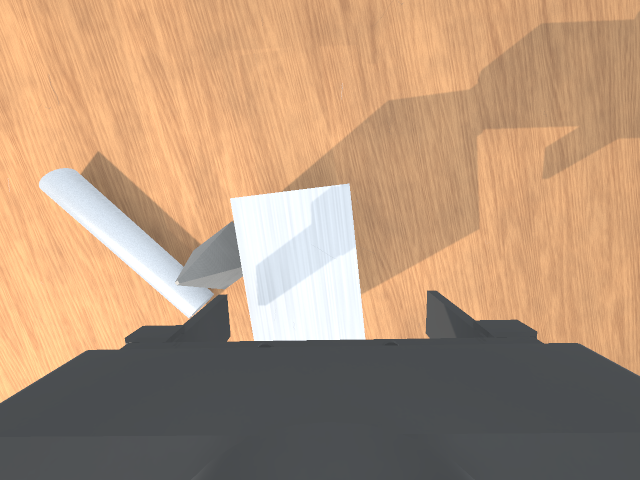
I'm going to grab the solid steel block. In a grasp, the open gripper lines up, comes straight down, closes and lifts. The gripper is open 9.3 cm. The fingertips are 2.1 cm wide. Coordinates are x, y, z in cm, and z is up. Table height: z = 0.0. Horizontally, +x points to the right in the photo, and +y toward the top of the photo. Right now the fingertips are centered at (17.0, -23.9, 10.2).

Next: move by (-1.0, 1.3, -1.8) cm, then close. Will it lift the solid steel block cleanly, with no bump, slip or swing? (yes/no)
no

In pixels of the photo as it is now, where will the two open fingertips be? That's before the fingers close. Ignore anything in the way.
(223, 277) and (395, 273)

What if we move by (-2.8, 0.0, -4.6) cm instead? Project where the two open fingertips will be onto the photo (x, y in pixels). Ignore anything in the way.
(214, 284) and (354, 281)

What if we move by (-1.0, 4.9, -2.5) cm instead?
(223, 210) and (393, 205)
